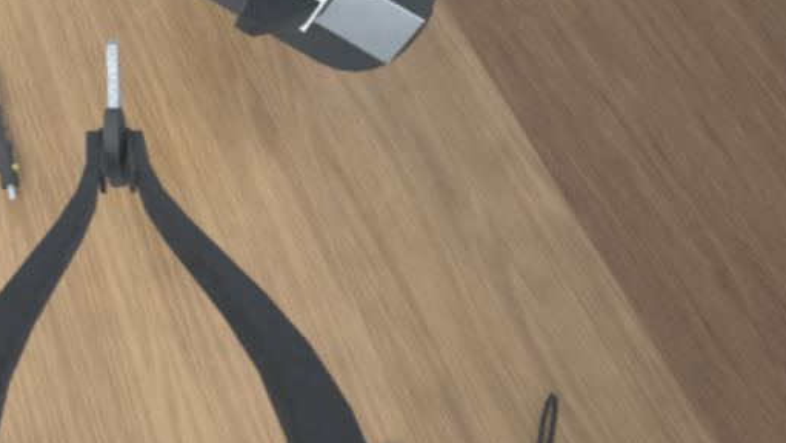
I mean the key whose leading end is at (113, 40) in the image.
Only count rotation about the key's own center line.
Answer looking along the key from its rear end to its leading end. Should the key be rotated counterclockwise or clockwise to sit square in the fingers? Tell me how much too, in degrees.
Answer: 11° clockwise

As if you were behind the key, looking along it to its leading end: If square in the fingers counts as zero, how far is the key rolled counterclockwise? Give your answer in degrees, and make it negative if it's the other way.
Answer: +11

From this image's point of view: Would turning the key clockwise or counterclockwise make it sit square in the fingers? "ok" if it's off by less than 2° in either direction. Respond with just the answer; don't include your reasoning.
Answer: Clockwise
